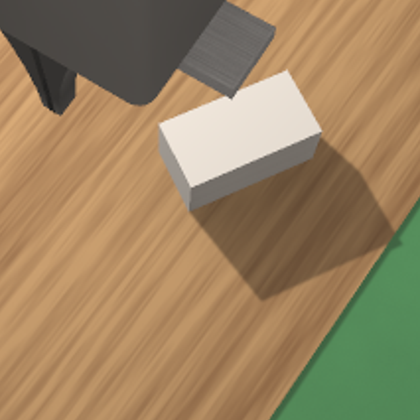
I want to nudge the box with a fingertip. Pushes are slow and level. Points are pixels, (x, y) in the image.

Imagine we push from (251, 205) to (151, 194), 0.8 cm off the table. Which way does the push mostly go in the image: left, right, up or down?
left

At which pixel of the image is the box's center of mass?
(237, 141)

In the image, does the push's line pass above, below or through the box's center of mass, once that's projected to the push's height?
Below it

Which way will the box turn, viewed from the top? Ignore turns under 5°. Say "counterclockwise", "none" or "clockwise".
clockwise
